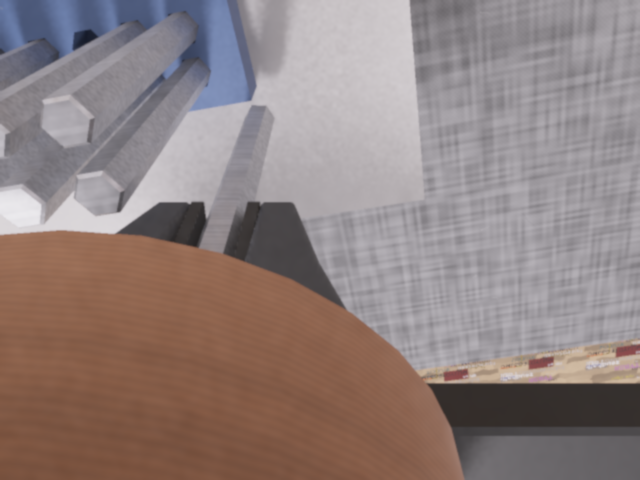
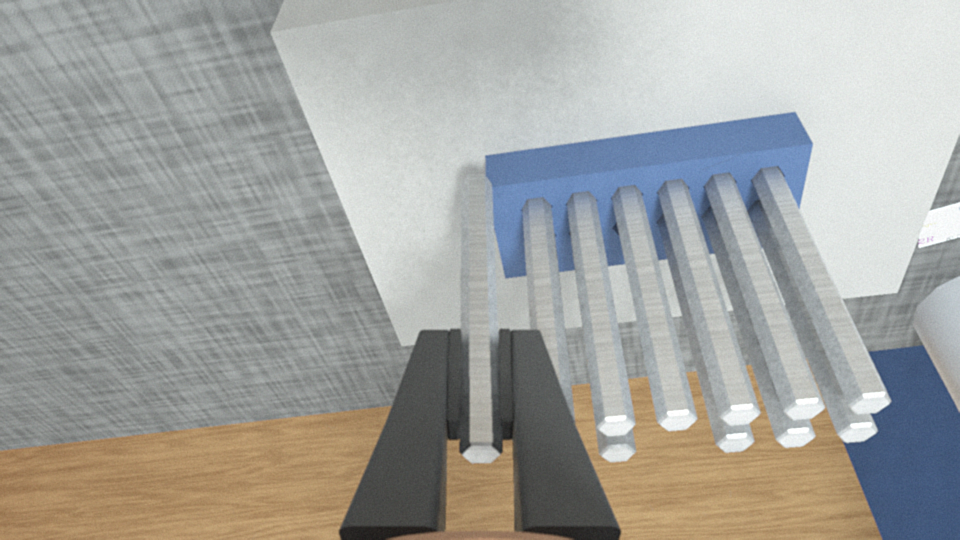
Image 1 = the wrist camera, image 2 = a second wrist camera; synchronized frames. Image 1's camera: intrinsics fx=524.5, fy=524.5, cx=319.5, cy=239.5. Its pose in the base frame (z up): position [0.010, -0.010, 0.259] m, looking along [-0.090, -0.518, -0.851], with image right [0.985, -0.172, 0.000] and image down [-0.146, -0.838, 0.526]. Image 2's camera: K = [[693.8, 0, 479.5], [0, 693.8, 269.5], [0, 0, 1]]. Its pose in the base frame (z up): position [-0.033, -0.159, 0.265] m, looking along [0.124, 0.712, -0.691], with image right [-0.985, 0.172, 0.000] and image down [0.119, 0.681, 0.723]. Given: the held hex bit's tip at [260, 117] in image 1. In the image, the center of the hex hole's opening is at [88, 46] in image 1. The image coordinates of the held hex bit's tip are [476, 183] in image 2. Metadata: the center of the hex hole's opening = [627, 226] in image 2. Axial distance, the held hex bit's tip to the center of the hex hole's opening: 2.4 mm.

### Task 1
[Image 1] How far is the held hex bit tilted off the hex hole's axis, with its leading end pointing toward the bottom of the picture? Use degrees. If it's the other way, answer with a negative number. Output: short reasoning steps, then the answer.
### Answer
Leading end at [260, 117]
50 mm back along its center line: [228, 218]
If it were straight, that would be at [231, 211]
The difference has a component of 7.1 px toward the bottom of the picture
At about 5.07 px/mm, that's 7.1 / 5.07 = 1.4 mm
Its back end leans asin(1.4 / 50) = 2° that way, so its leading end points toward the top of the picture
Final answer: -2

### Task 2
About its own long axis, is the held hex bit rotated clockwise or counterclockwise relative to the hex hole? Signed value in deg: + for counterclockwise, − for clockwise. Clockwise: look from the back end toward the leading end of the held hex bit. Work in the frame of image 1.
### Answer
-10

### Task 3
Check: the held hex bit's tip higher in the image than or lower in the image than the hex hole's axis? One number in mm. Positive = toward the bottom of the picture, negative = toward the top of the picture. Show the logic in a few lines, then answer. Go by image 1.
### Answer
Leading end at [260, 117], hex hole at [88, 46]
Gap along the axis ≈ 2.4 mm
Pushed straight in, it lands at [260, 114]
Its miss has a component of 68.4 px toward the bottom of the picture
Scale that way ≈ 4.09 px/mm
Offset = 68.4 / 4.09 = 16.7 mm
Final answer: 16.7

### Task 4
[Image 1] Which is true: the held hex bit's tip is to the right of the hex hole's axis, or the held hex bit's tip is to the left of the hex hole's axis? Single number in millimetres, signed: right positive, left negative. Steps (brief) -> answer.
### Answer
Leading end at [260, 117], hex hole at [88, 46]
Gap along the axis ≈ 2.4 mm
Pushed straight in, it lands at [260, 114]
Its miss has a component of 162.6 px right
Scale that way ≈ 4.01 px/mm
Offset = 162.6 / 4.01 = 40.5 mm
Final answer: 40.5
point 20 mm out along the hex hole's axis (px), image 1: [52, 66]
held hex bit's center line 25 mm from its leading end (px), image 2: [477, 252]
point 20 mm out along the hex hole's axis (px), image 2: [639, 280]
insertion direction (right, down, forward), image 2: [0.00, -0.72, 0.69]
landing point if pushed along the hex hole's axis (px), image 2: [476, 177]

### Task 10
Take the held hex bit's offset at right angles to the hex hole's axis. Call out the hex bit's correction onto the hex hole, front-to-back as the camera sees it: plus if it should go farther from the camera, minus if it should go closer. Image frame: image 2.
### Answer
+23.1 mm
